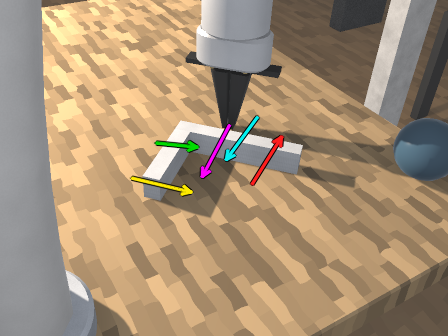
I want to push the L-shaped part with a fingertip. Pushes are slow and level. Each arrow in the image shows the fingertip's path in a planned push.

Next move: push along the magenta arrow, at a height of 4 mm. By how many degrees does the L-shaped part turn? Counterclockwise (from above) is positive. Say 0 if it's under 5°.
0
